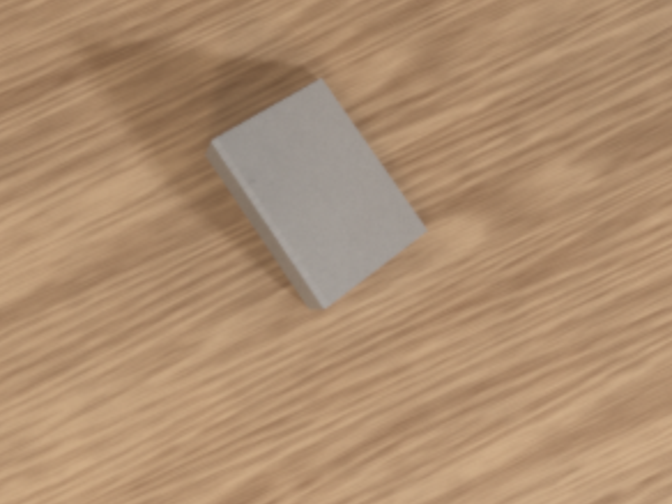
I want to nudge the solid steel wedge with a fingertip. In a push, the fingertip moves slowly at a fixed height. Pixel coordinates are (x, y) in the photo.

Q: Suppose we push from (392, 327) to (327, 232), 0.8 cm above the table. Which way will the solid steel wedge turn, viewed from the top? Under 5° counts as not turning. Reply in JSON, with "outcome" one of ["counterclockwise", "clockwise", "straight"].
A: {"outcome": "straight"}
